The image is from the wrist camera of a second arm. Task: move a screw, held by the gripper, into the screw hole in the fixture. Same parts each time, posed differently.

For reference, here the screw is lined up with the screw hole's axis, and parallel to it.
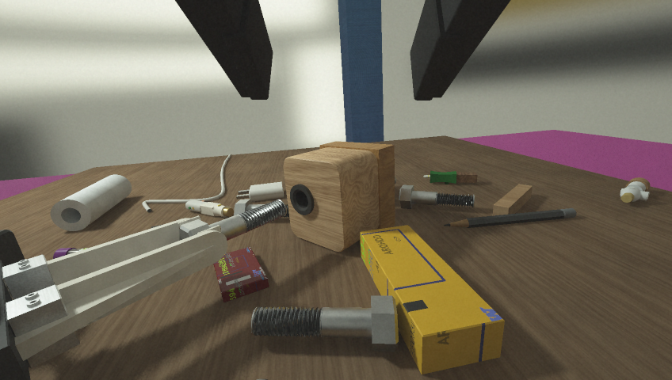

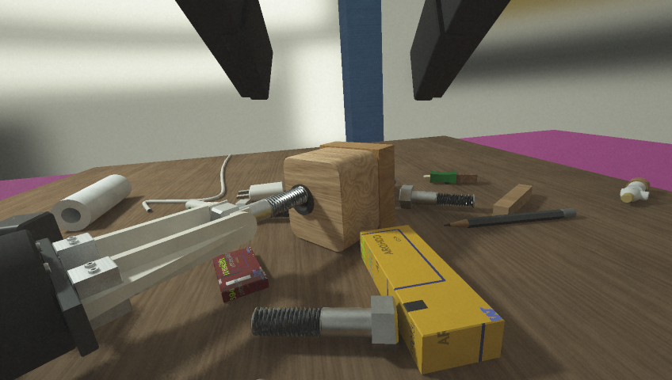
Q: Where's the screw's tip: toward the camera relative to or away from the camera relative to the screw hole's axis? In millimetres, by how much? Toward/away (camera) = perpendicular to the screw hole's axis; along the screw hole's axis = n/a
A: Toward, 7 mm
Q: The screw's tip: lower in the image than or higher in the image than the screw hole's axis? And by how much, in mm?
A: Higher, 4 mm
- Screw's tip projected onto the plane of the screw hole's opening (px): (302, 194)

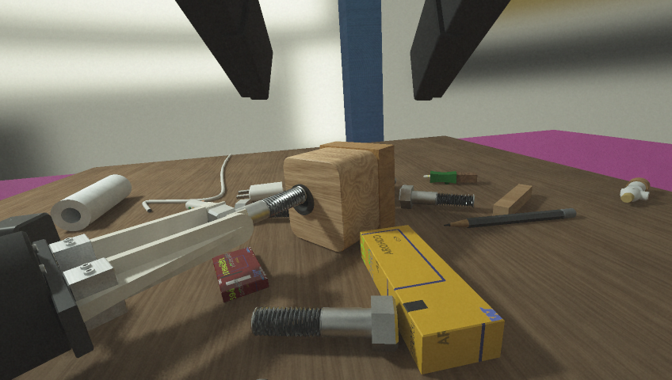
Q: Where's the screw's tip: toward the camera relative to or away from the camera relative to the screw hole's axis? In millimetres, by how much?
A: Toward, 7 mm
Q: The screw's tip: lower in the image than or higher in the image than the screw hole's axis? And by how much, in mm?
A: Higher, 5 mm
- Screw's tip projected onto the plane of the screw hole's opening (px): (302, 193)

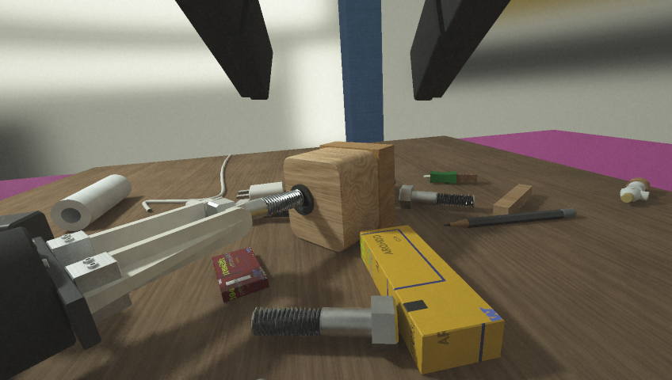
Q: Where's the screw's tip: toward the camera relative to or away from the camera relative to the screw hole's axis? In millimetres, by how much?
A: Toward, 1 mm
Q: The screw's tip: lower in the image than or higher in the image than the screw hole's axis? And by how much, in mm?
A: Higher, 3 mm
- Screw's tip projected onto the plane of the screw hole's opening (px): (299, 197)

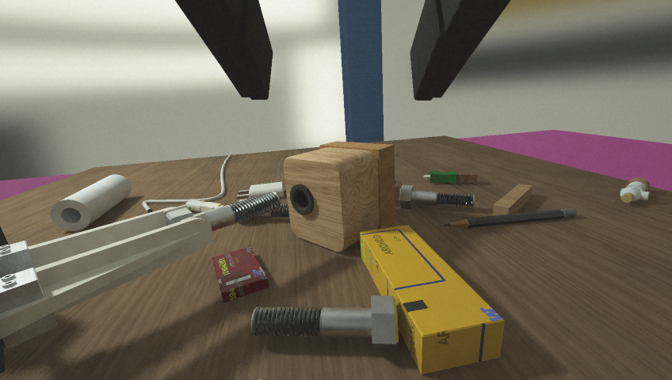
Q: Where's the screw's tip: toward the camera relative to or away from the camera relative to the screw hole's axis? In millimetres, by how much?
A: Toward, 4 mm
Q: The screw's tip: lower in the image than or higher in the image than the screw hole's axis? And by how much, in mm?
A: Higher, 8 mm
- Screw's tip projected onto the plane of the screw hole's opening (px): (300, 191)

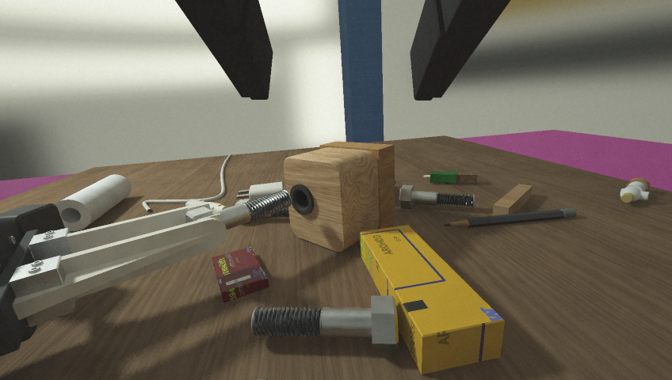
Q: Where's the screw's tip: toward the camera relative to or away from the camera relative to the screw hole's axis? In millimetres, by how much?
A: Toward, 2 mm
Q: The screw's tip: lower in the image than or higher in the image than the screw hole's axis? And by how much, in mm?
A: Higher, 6 mm
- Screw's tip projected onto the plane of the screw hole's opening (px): (299, 193)

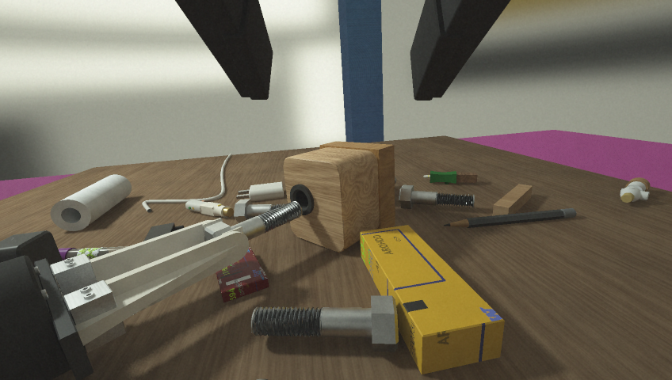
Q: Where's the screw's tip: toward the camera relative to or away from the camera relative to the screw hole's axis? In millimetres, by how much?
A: Away, 3 mm
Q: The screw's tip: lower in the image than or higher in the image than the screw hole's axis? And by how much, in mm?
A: Lower, 6 mm
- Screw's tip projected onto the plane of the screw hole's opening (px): (301, 207)

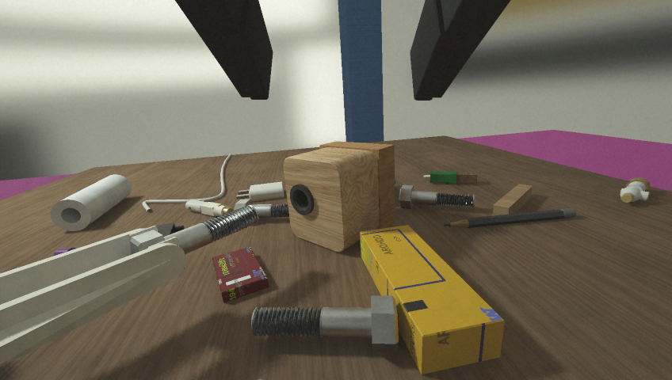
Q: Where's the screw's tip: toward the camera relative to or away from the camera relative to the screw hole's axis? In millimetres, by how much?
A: Toward, 4 mm
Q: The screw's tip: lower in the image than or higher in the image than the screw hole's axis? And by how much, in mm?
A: Higher, 4 mm
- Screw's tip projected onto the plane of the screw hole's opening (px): (301, 195)
